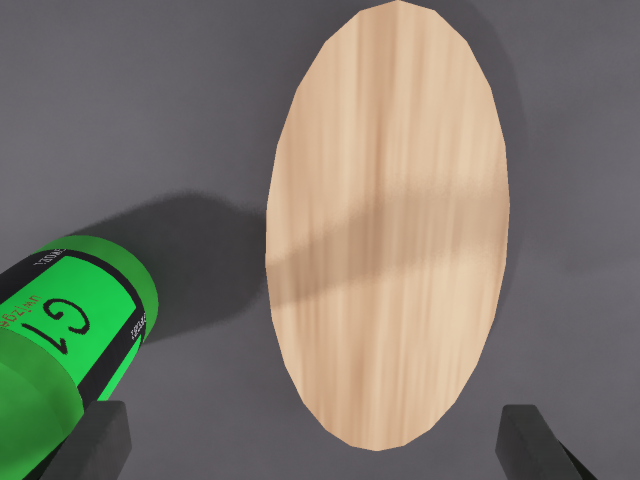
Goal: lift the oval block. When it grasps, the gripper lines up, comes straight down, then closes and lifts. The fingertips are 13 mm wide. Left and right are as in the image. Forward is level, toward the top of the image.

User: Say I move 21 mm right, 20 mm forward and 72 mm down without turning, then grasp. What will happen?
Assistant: It's held firmly, and lifts cleanly.
